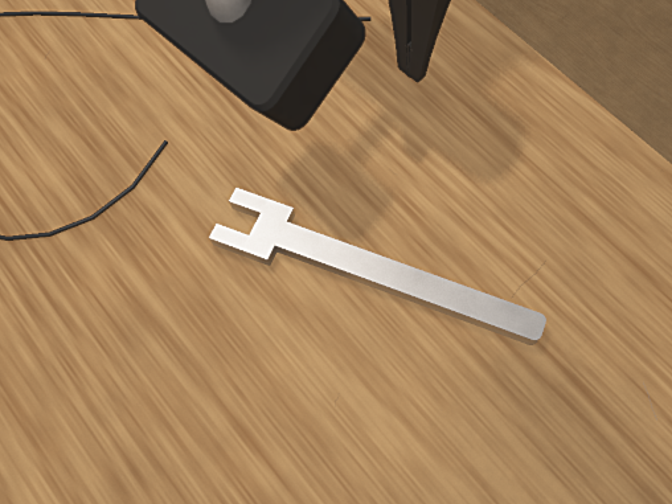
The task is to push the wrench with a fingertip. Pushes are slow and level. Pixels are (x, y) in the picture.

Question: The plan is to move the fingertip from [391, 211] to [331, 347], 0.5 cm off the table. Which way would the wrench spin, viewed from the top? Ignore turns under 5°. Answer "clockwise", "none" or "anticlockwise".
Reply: clockwise
